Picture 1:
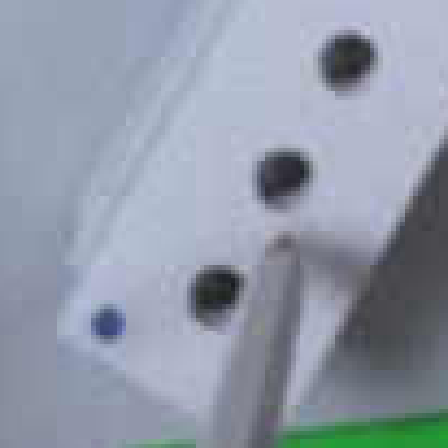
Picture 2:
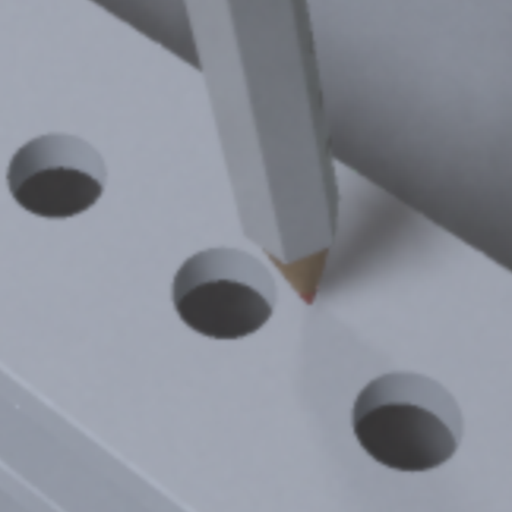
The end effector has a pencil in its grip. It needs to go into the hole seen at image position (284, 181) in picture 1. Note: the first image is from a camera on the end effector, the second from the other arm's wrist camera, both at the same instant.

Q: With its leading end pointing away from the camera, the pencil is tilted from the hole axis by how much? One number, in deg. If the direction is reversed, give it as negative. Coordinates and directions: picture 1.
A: 6
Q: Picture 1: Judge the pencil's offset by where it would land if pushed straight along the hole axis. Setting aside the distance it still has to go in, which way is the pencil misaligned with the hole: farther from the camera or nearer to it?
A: Farther
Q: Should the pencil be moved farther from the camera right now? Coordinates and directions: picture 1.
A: No
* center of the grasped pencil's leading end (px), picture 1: (287, 233)
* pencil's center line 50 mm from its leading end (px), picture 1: (253, 378)
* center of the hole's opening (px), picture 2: (224, 292)
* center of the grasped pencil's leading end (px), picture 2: (309, 300)
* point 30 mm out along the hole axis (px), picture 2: (223, 102)
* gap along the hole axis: 0 mm
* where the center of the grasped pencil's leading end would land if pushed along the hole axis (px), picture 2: (309, 301)
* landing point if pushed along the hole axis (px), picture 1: (287, 232)
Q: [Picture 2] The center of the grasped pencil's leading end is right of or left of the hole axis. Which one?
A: right
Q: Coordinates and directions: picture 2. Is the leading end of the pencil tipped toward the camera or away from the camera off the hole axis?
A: away
